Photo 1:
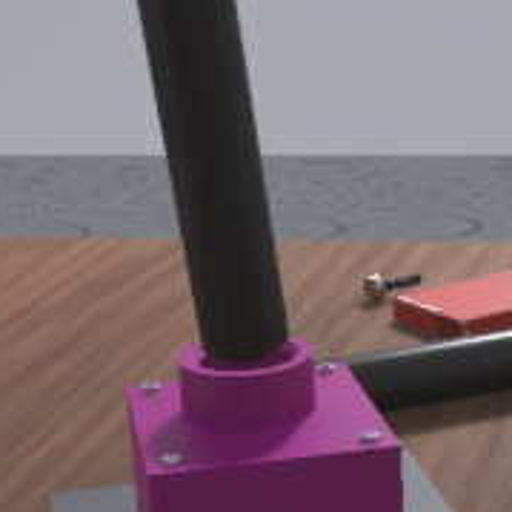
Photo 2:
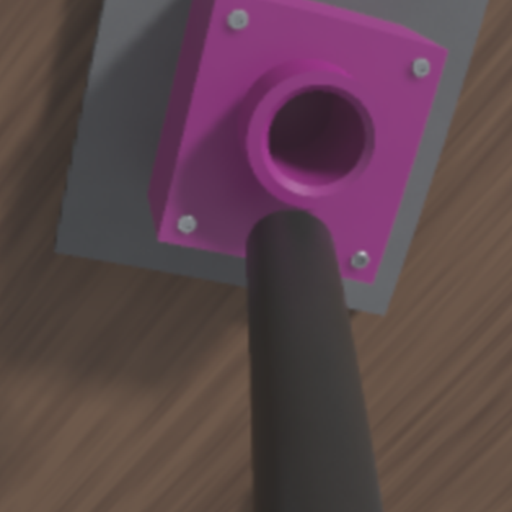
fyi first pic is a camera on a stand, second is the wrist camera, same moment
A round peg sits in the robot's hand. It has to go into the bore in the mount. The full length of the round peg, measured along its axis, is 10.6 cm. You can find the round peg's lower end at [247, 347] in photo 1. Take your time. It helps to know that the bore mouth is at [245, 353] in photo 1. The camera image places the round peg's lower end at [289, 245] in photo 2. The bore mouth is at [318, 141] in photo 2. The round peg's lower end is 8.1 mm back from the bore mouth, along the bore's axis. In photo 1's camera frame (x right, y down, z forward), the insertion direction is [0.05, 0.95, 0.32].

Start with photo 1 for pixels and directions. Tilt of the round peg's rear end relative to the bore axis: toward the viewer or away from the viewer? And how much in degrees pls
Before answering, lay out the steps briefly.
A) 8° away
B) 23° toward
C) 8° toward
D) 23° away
If it were straight, the round peg would be seen about 73° from end-on
It's seen about 65° from end-on
Its rear end leans 73 - 65 = 8° toward the viewer, so its leading end points away from the viewer
Answer: C

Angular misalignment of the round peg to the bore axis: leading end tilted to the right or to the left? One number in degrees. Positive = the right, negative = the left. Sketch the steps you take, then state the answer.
Leading end at [247, 347]
50 mm back along its center line: [206, 117]
If it were straight, that would be at [230, 106]
The difference has a component of 24.3 px to the left
At about 5.1 px/mm, that's 24.3 / 5.1 = 4.8 mm
Its rear end leans asin(4.8 / 50) = 6° that way, so its leading end points to the right
Answer: 6

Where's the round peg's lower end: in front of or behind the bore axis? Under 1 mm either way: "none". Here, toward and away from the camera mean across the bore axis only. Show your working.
Photo 1: leading end at [247, 347], bore at [245, 353]
Photo 2: leading end at [289, 245], bore at [318, 141]
Let g be the gap along the axis, d the offset away from photo 1's camera, and s the offset to the right in photo 1
s ≈ 0.5 mm
In photo 1 it looks 1.2 mm out along the axis: 0.95 g + 0.3 d = 1.2
In photo 2 it looks -18.8 mm across the axis (right is positive): 0.89 d + 0.46 s = -18.8
Solving: g = 8.0 mm, d = -21.4 mm
Answer: in front

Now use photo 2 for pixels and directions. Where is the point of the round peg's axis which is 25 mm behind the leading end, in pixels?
[296, 306]

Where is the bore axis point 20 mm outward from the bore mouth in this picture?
[343, 169]

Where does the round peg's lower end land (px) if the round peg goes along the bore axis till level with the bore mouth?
[281, 231]

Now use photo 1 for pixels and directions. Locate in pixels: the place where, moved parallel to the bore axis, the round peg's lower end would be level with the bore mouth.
[249, 384]

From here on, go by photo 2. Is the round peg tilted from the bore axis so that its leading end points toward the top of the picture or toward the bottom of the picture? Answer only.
up

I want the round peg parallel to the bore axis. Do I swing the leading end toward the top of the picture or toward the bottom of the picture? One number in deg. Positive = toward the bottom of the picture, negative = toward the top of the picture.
6
